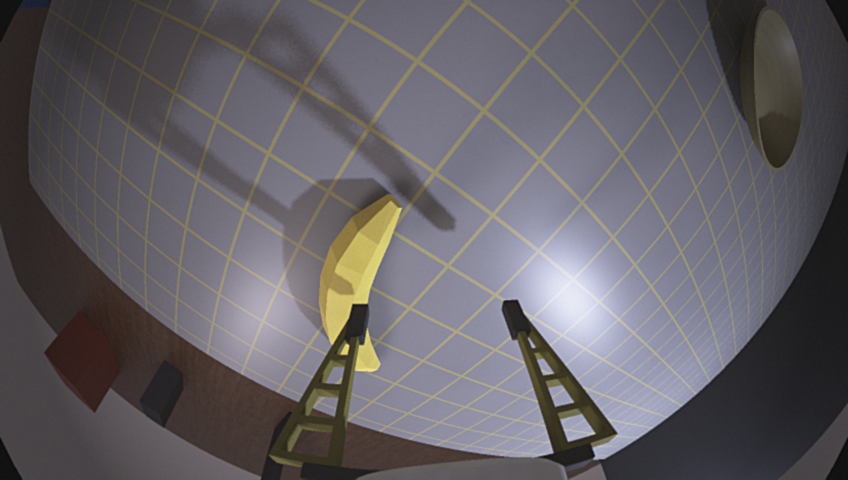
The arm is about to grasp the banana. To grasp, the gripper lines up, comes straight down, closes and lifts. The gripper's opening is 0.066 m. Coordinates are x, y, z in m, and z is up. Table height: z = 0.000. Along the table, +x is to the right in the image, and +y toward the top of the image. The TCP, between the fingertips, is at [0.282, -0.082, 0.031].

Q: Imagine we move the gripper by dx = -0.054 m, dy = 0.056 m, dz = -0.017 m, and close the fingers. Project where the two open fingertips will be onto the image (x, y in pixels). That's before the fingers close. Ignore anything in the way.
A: [259, 193] and [390, 186]

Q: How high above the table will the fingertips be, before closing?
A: 0.013 m

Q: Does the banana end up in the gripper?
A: No.

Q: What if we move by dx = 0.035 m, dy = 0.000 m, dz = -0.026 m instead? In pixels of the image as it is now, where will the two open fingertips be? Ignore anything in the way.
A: [437, 277] and [546, 273]
